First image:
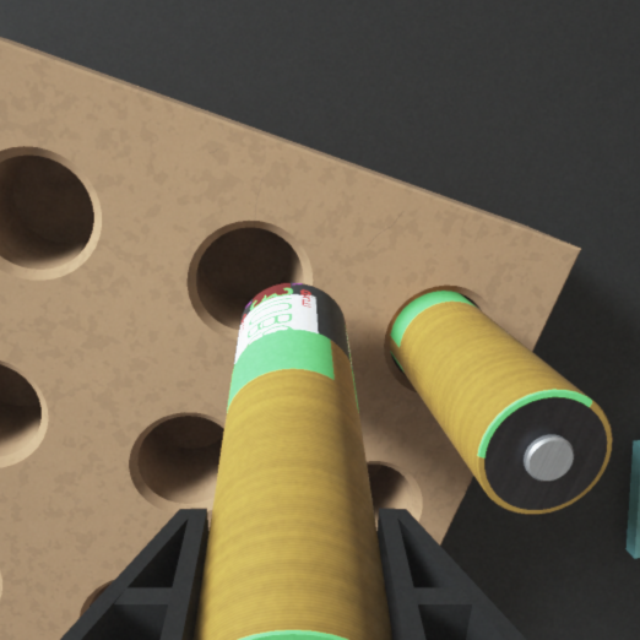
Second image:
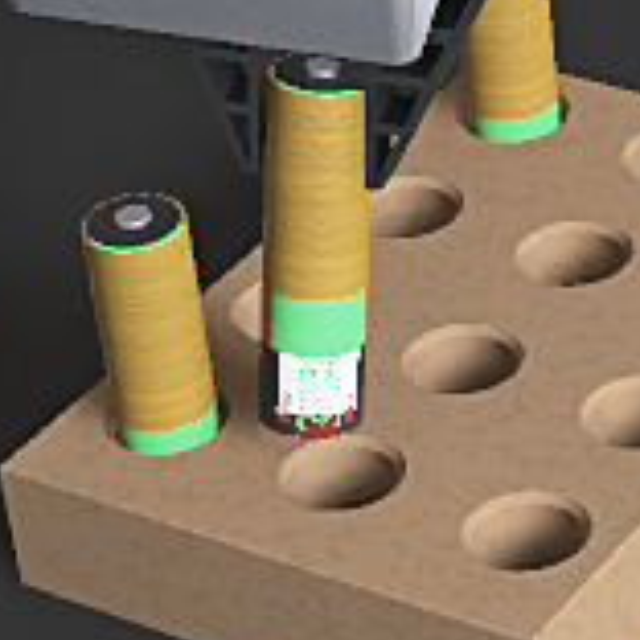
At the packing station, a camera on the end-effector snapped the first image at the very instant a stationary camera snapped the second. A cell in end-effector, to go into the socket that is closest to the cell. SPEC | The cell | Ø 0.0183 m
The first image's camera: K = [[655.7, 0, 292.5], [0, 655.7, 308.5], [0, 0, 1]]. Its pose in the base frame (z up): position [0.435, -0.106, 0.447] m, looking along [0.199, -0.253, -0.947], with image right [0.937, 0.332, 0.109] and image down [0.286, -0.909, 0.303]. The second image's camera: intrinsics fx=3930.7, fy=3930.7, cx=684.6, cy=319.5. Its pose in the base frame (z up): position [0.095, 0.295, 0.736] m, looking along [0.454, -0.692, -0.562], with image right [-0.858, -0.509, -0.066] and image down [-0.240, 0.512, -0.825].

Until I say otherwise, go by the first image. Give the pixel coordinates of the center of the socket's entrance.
[250, 282]
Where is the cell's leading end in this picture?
[293, 329]
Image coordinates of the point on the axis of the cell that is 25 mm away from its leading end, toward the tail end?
[293, 417]
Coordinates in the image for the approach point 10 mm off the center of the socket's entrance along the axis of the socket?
[253, 299]
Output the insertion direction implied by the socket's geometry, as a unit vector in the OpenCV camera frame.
[-0.11, -0.30, 0.95]
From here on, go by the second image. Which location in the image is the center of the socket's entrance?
[342, 472]
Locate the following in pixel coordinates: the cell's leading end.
[310, 416]
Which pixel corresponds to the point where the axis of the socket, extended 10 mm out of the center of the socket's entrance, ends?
[335, 426]
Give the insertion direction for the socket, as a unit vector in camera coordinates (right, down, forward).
[0.07, 0.82, 0.56]
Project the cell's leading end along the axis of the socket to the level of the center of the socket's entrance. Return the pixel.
[314, 447]
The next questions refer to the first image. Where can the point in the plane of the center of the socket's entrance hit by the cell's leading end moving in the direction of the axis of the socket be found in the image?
[289, 317]
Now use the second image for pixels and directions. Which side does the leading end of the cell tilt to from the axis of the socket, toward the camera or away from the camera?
Toward
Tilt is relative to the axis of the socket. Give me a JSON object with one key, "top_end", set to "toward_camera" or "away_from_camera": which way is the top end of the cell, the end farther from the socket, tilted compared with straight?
{"top_end": "away_from_camera"}
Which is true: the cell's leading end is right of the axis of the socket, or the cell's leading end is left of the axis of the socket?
Left
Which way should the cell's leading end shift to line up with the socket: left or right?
Right
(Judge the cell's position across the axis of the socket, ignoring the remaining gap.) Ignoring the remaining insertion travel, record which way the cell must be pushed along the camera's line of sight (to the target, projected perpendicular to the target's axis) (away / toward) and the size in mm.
Toward, 8.7 mm
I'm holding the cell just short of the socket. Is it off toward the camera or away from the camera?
It's off away from the camera.
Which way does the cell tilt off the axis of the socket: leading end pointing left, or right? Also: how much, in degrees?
9° left
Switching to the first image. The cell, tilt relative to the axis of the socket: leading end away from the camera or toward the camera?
Toward
